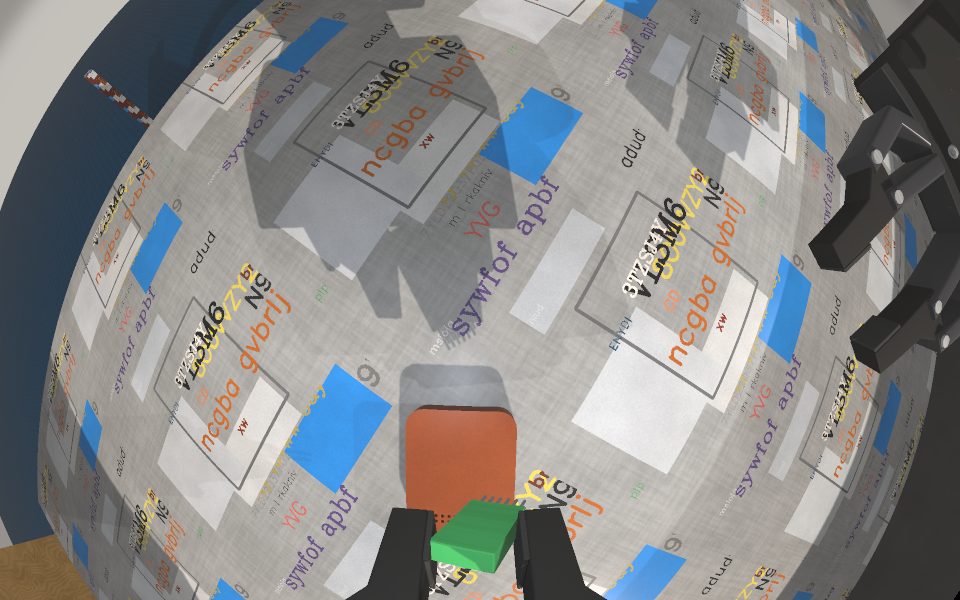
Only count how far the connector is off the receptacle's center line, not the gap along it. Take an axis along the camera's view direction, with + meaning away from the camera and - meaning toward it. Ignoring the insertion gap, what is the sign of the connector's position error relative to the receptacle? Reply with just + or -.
-
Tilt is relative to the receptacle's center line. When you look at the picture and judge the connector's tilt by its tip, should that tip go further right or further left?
The tip should go further left.
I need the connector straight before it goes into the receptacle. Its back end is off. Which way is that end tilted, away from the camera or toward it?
Away from the camera.
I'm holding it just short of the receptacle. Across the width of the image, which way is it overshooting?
To the right.
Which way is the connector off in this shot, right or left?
It's off to the right.
